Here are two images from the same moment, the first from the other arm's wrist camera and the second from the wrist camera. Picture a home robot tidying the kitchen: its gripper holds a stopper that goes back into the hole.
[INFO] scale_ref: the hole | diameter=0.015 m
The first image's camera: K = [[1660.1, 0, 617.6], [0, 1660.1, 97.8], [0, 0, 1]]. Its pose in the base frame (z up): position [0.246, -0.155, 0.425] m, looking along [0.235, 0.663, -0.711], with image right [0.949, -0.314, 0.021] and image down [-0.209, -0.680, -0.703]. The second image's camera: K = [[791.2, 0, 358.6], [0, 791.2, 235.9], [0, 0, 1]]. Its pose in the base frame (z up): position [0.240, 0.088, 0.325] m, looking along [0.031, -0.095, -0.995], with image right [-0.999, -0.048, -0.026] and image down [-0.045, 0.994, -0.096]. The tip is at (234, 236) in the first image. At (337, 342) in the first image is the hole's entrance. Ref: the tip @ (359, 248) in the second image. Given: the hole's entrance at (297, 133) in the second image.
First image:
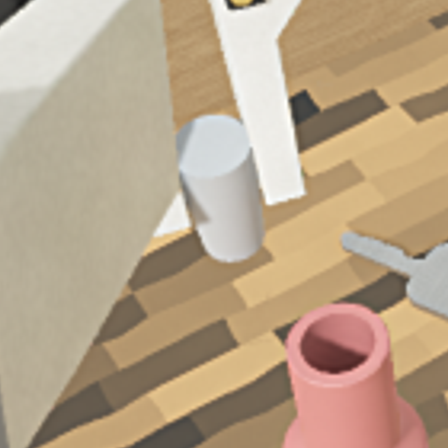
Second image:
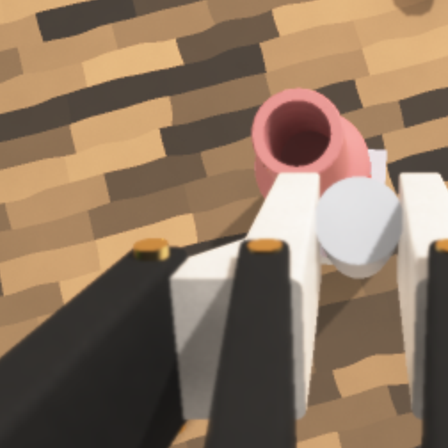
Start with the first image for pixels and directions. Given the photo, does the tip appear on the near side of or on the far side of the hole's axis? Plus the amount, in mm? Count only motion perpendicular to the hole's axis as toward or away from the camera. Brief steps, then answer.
The first image: tip at (234, 236), hole at (337, 342)
The second image: tip at (359, 248), hole at (297, 133)
Let g be the gap along the axis, d the offset away from the first image's camera, and s the offset to the right in the first image
s ≈ -16.0 mm
In the first image it looks 25.1 mm out along the axis: 0.6 g + 0.8 d + 0.03 s = 25.1
In the second image it looks -26.6 mm out along the axis: 0.25 g - 0.85 d + 0.47 s = -26.6
Solving: g = 9.1 mm, d = 25.1 mm
Answer: 25.1 mm to the far side
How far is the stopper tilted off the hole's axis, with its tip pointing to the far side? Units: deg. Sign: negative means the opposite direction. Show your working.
Tip at (234, 236)
20 mm back along its center line: (218, 177)
If it were straight, that would be at (219, 170)
The difference has a component of 6.1 px to the near side
At about 3.72 px/mm, that's 6.1 / 3.72 = 1.6 mm
Its rear end leans asin(1.6 / 20) = 5° that way, so its tip points to the far side
Answer: +5
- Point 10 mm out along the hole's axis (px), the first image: (332, 312)
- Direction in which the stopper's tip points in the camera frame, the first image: [-0.03, 0.64, 0.77]
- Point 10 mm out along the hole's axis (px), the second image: (292, 122)
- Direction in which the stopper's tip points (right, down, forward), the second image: [0.00, 0.18, 0.98]
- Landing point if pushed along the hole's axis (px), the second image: (360, 251)
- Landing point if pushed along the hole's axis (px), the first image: (240, 264)
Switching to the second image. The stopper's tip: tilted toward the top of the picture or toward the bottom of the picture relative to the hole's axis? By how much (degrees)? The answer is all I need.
5 degrees down
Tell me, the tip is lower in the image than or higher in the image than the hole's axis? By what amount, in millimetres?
26.4 mm lower
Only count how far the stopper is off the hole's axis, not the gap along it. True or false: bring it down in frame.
False
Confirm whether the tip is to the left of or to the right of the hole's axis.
Right
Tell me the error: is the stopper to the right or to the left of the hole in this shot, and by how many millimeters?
To the right, 13.9 millimeters
